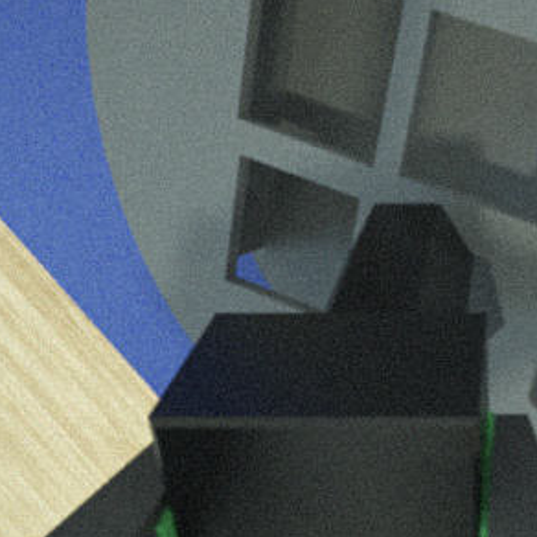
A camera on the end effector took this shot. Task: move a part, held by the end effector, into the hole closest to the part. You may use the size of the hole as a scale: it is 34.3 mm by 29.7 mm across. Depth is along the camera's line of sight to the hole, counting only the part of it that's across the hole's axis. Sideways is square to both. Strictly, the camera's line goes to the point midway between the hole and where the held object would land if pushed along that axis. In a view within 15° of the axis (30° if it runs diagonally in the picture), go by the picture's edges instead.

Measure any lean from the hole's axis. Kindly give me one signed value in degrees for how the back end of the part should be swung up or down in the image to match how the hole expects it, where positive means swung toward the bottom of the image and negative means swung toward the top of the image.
-17°
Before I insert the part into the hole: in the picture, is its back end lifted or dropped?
Dropped
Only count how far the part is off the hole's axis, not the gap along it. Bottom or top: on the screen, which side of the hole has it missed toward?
top
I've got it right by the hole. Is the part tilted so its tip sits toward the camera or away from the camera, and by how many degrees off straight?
Tip away from the camera, 11°
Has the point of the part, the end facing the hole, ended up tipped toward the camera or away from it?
Away from it
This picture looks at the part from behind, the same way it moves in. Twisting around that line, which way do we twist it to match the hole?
Clockwise.
